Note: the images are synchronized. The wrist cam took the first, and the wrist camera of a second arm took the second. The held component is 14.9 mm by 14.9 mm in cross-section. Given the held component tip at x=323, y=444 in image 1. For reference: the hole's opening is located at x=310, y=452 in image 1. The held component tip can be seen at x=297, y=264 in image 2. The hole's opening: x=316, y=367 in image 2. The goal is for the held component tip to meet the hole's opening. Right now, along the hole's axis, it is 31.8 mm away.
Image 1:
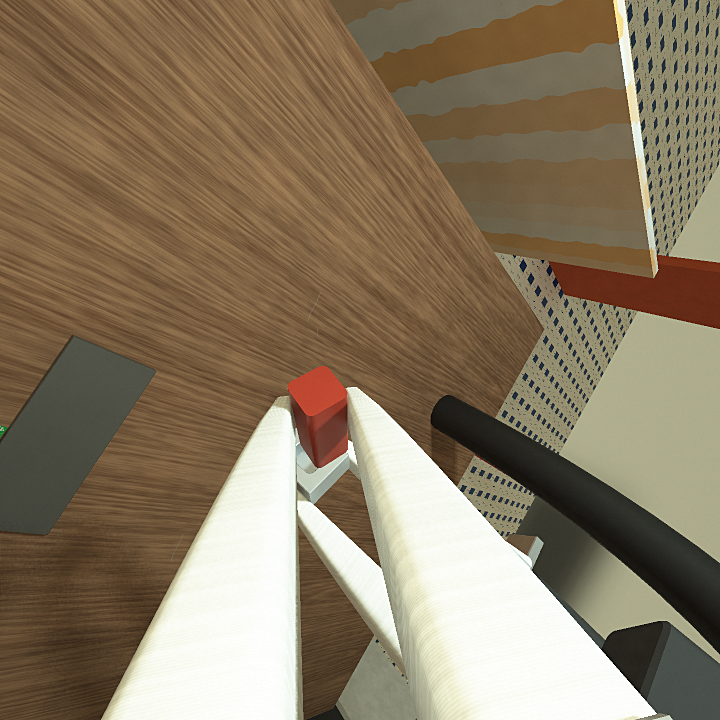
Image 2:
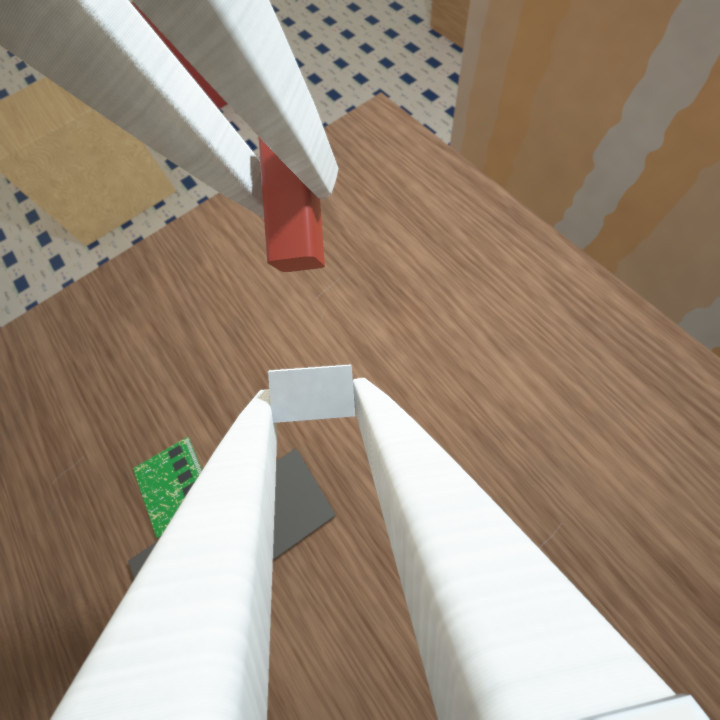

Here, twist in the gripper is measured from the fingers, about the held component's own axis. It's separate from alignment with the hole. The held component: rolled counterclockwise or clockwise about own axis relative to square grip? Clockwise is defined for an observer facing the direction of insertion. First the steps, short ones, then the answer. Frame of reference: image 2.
Across its leading end, its midline runs from x=274, y=267 to x=320, y=261
Square in the fingers, that would run from x=280, y=269 to x=315, y=259
So it's rolled about 25° counterclockwise
Answer: counterclockwise

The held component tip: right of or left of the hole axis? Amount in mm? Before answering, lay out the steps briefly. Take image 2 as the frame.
Leading end at x=297, y=264, hole at x=316, y=367
Gap along the axis ≈ 31.8 mm
Pushed straight in, it lands at x=304, y=368
Its miss has a component of 11.7 px left
Scale that way ≈ 3.1 px/mm
Offset = 11.7 / 3.1 = 3.8 mm
Answer: 3.8 mm left

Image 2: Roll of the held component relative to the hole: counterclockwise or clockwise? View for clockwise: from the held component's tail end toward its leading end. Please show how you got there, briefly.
Across its leading end, its midline runs from x=274, y=267 to x=320, y=261
Matched to the hole, that would run from x=272, y=266 to x=321, y=263
So it's rolled about 13° clockwise
Answer: clockwise

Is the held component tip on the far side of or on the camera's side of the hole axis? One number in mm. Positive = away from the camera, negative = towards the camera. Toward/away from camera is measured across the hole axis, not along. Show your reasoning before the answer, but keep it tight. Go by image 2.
Image 2: leading end at x=297, y=264, hole at x=316, y=367
Image 1: leading end at x=323, y=444, hole at x=310, y=452
Let g be the gap along the axis, d the offset away from image 2's camera, and s the offset to the right in image 2
s ≈ -3.8 mm
In image 2 it looks 31.9 mm out along the axis: 1.0 g = 31.9
In image 1 it looks 1.8 mm out along the axis: 0.43 g + 0.71 d + 0.56 s = 1.8
Solving: g = 31.9 mm, d = -13.8 mm
Answer: -13.8

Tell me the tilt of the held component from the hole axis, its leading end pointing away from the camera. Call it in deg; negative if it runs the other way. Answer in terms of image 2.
0
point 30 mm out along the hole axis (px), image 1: x=304, y=421
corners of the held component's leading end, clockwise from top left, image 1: x=297, y=440, x=329, y=421, x=350, y=449, x=317, y=470
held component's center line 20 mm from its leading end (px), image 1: x=320, y=419
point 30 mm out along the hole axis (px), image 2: x=309, y=280
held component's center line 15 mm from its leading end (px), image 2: x=293, y=216
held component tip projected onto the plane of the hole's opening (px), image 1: x=327, y=476
